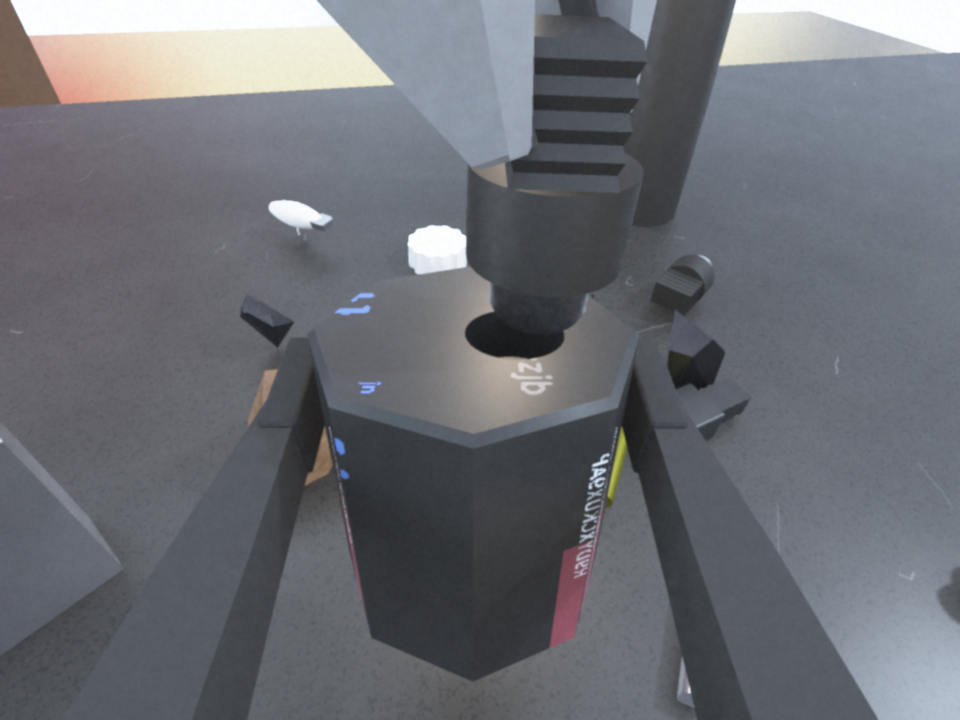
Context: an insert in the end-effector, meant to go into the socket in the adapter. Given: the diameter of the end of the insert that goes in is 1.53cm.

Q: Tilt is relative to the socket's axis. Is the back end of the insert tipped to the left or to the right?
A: right
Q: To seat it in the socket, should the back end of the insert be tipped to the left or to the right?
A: left
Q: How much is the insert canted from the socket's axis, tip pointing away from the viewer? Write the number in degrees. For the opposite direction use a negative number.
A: 6.1
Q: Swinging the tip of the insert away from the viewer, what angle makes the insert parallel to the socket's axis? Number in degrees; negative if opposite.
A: -6.1
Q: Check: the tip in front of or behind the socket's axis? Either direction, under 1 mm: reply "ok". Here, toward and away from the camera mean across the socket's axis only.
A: behind
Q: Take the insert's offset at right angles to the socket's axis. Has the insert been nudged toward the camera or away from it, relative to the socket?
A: Away from it
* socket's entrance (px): (514,332)
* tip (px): (536,308)
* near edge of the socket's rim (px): (511,359)
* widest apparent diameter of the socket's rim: 100 px
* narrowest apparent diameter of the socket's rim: 50 px
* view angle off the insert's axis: 56.8°
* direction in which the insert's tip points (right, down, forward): [-0.04, 0.77, 0.63]
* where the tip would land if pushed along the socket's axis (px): (535,324)
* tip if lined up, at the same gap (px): (515,316)
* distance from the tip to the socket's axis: 4 mm
